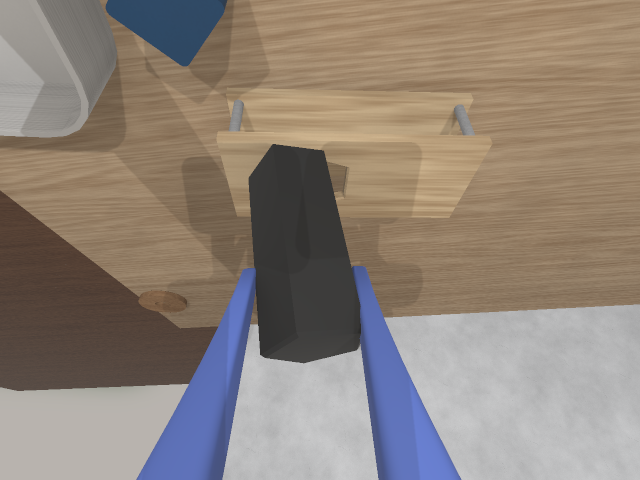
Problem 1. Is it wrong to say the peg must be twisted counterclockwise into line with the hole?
Yes
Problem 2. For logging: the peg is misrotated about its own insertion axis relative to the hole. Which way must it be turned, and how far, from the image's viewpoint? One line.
clockwise 2.5 degrees
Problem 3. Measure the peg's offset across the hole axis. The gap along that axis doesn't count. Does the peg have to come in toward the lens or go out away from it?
out
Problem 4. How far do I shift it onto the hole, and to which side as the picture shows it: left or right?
12 mm to the right
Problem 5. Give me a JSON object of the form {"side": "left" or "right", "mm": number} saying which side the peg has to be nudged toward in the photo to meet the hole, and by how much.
{"side": "right", "mm": 12}
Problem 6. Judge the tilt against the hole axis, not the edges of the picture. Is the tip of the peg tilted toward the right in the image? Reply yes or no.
no
